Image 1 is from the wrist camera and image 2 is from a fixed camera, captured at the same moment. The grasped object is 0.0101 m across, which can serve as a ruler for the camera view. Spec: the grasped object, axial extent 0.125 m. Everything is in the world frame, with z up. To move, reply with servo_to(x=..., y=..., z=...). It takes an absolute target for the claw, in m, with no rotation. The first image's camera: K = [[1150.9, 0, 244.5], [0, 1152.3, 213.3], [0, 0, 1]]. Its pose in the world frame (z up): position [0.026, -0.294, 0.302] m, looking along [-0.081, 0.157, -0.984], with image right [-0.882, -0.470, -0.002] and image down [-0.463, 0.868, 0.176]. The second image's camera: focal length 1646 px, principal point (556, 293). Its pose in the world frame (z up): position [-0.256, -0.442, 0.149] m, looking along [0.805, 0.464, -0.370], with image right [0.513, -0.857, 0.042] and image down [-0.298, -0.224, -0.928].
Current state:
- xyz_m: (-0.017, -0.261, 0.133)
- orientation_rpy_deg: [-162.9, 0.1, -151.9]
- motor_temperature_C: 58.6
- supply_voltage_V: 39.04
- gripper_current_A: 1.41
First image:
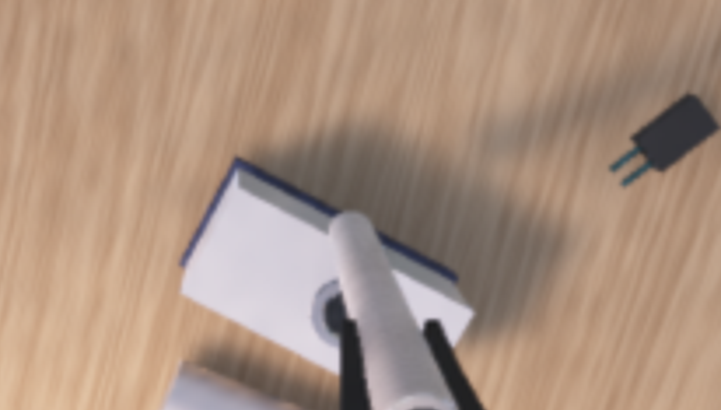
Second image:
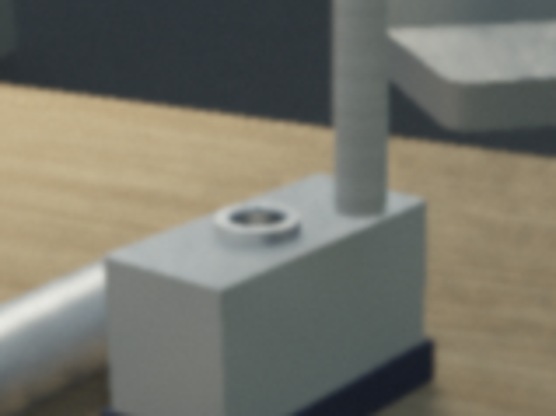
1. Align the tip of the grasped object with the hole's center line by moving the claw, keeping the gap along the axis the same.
servo_to(x=-0.026, y=-0.243, z=0.133)

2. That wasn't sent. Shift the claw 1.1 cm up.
servo_to(x=-0.017, y=-0.261, z=0.144)
